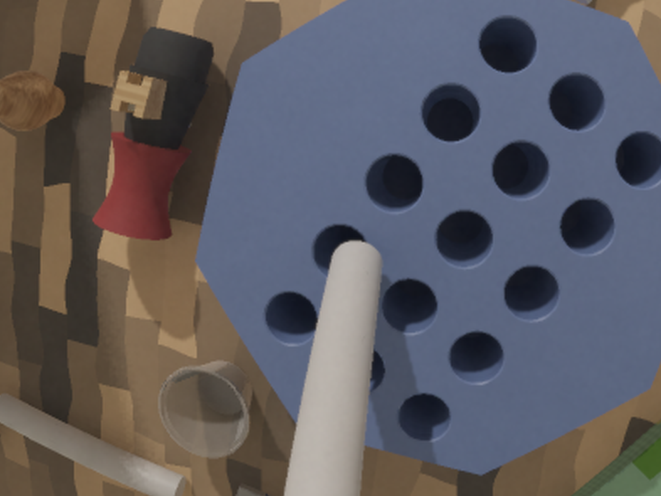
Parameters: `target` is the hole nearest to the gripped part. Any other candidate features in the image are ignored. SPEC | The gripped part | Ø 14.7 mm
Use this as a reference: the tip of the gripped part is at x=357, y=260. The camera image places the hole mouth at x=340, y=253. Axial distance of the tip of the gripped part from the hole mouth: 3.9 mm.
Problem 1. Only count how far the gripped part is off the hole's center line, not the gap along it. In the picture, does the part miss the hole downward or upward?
It misses downward in the picture.

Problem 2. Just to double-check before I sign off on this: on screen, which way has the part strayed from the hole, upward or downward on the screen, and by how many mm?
Downward, 1.4 mm

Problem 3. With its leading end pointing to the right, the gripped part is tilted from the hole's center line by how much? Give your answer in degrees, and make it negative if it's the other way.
-1

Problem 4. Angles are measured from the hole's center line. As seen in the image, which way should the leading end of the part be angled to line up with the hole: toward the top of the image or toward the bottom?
bottom

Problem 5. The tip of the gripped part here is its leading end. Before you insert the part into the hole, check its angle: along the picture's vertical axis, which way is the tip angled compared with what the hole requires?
Up
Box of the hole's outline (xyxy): [312, 225, 368, 280]
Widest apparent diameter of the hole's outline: 56 px
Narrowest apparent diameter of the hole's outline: 54 px
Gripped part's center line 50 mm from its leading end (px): x=336, y=389
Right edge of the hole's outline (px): x=368, y=252
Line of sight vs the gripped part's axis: 36 deg
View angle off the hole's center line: 14 deg
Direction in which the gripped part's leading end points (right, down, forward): [-0.03, -0.61, 0.79]
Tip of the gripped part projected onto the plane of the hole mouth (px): x=359, y=257
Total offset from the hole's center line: 0.0059 m
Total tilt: 25 deg
